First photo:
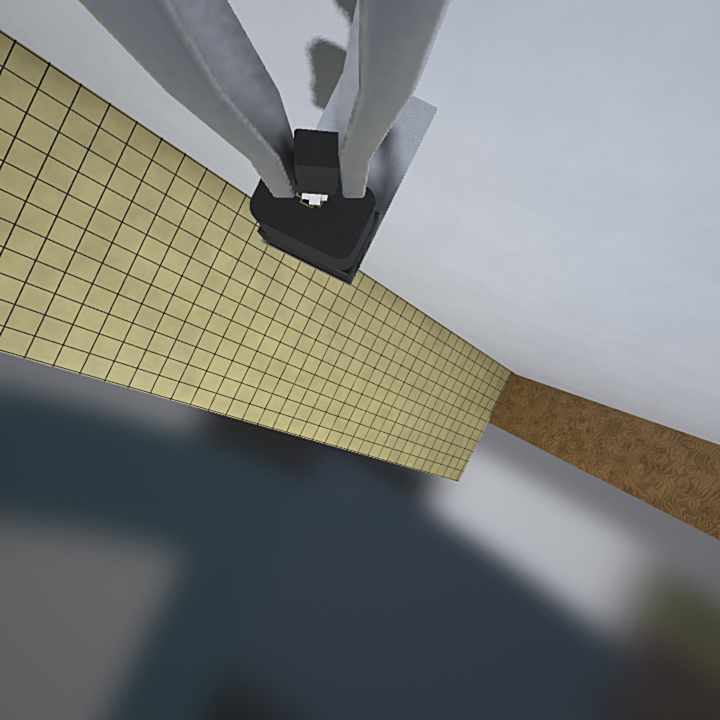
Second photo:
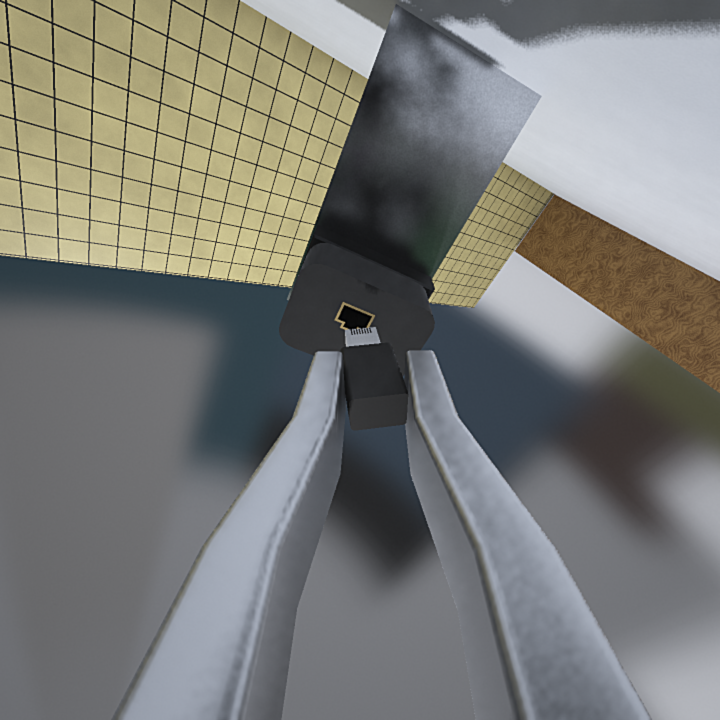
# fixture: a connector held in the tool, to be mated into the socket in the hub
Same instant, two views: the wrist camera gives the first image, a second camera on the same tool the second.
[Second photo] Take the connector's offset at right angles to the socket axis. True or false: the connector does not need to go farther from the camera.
True
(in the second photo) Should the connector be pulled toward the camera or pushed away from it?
pulled
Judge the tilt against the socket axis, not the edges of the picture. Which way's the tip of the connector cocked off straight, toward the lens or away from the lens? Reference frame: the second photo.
Toward
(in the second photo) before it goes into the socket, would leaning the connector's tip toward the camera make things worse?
yes
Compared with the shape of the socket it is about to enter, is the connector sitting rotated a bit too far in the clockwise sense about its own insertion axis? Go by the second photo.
No
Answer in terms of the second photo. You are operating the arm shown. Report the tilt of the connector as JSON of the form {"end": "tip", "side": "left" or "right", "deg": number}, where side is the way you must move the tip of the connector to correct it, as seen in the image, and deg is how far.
{"end": "tip", "side": "right", "deg": 9}
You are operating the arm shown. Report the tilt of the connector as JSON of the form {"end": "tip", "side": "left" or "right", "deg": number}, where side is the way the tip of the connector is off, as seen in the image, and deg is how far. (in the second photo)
{"end": "tip", "side": "left", "deg": 9}
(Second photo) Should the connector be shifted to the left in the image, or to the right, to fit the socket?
It should be shifted to the left.
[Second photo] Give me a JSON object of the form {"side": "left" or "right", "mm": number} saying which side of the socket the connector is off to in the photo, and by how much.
{"side": "right", "mm": 2.6}
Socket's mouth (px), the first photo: (311, 193)
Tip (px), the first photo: (314, 192)
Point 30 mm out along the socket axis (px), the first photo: (302, 161)
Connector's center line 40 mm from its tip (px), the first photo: (318, 150)
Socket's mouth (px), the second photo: (354, 317)
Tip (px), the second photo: (360, 335)
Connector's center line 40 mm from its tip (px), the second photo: (378, 409)
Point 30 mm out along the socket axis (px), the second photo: (351, 361)
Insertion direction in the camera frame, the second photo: [0.03, -0.57, 0.82]
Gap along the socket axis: 8.2 mm
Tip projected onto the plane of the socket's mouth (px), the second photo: (360, 324)
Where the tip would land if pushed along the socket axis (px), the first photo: (316, 200)
